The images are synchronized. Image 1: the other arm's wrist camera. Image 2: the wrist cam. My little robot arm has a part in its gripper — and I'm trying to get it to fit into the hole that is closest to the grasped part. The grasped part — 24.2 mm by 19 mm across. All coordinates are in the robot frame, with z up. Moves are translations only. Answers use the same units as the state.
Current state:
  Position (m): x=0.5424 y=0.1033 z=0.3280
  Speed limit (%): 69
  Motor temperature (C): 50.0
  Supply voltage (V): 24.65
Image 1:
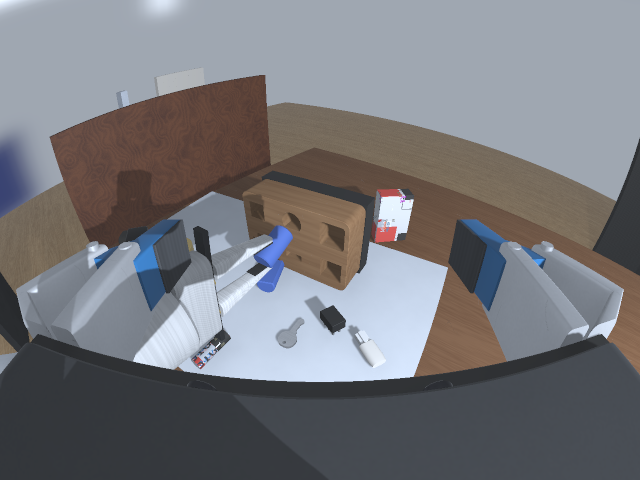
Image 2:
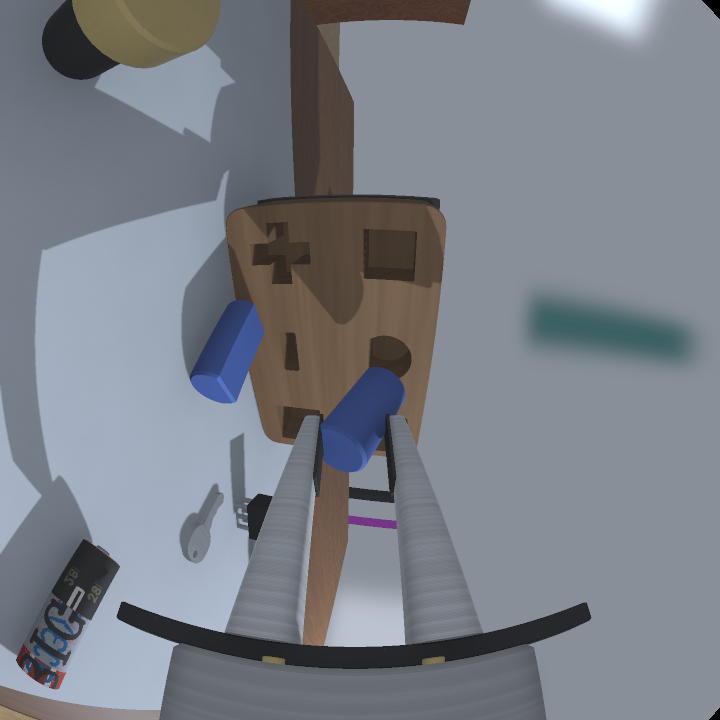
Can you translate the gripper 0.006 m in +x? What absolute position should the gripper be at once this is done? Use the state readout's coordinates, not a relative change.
x=0.5484 y=0.1033 z=0.3280

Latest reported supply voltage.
24.65 V
